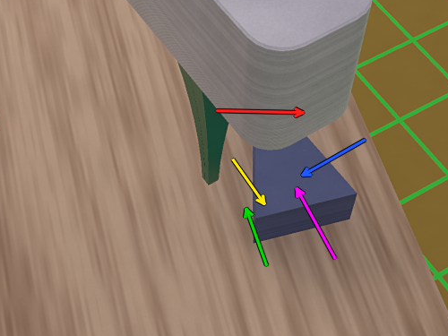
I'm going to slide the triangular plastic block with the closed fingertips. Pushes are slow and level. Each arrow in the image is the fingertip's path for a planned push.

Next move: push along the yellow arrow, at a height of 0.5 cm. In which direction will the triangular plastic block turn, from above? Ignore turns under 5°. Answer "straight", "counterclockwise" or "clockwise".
counterclockwise

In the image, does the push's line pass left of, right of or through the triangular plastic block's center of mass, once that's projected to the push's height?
Left of it

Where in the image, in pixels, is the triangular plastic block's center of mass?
(286, 173)

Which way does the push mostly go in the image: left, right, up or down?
down

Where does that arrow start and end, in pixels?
From (233, 159) to (264, 203)
